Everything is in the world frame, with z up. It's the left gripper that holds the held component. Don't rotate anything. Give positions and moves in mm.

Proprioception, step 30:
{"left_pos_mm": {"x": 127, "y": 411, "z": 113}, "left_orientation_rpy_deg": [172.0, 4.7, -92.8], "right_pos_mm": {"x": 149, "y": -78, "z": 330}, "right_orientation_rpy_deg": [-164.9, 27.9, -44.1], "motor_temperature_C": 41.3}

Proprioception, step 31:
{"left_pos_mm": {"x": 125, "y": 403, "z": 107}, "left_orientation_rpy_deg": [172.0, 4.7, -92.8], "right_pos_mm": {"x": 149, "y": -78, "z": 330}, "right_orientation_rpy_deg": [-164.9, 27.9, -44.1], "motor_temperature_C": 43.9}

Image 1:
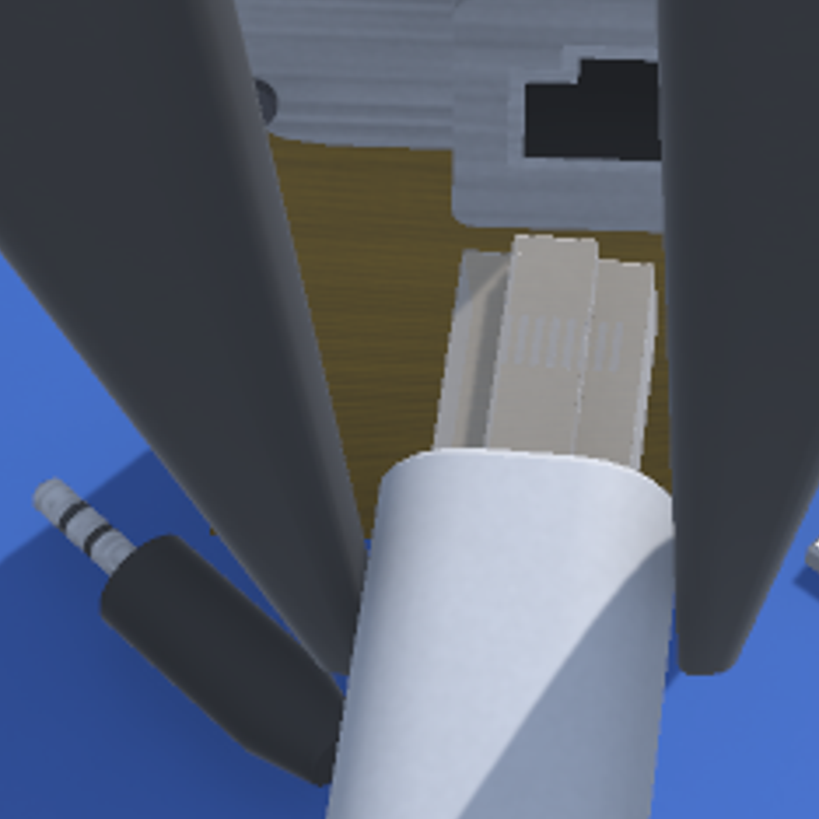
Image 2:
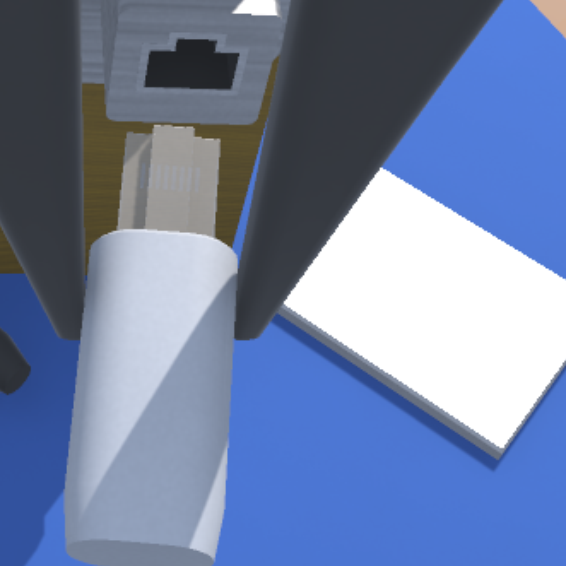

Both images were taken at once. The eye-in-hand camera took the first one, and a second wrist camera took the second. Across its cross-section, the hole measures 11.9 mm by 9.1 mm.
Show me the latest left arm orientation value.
[172.0, 4.7, -92.8]
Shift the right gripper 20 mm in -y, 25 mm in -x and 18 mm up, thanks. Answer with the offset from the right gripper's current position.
{"x": -25, "y": -20, "z": 18}
